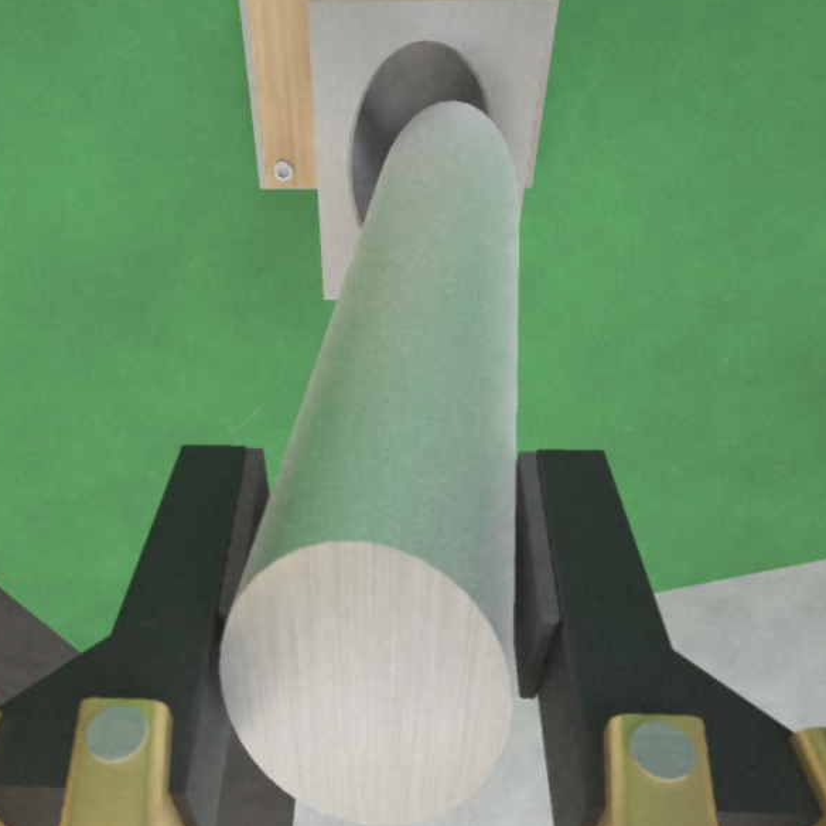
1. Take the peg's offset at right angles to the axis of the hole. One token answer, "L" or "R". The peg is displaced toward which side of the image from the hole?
R
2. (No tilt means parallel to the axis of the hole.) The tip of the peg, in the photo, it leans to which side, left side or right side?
right
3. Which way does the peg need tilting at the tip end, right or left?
Left
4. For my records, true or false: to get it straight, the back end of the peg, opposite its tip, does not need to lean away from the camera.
False
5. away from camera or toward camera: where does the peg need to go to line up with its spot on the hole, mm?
toward camera, 4 mm
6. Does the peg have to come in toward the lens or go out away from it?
in
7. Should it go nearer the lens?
Yes
